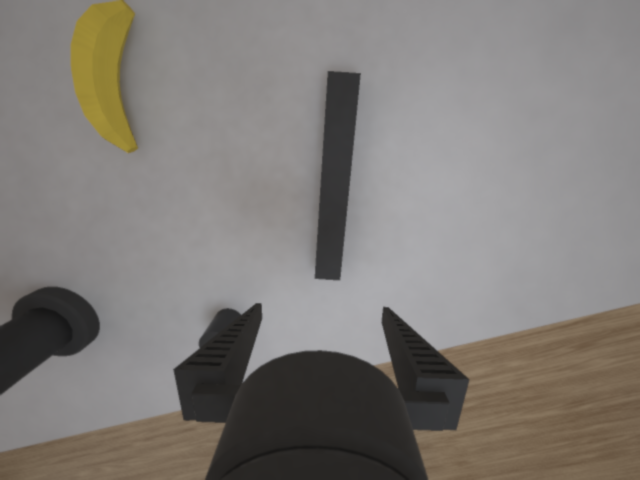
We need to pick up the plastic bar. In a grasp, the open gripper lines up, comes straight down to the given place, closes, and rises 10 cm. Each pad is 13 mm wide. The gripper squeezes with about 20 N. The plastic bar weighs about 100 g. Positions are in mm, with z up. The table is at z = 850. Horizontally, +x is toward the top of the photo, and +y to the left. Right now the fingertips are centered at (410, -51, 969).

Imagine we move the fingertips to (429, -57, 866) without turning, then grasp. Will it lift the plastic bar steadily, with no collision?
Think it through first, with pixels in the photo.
Open fingertips: (288, 238) and (368, 240)
Their height above the table: 16 mm
Way in: clear.
The fingers overlap it by 5 mm from their tips.
Width at the pads: 28 mm
Once gripped, the pads press on it head-on.
Weight: about 100 g
Center of mass: (334, 187), 53 mm horizontally from the middle of where it's gripped
The pads can hold that.
Answer: Yes.

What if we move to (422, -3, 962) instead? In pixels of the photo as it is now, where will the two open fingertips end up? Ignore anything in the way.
(196, 289) and (313, 293)

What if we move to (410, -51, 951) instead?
(267, 297) and (377, 300)

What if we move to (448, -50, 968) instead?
(255, 260) and (383, 264)

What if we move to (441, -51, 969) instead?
(258, 269) and (385, 273)
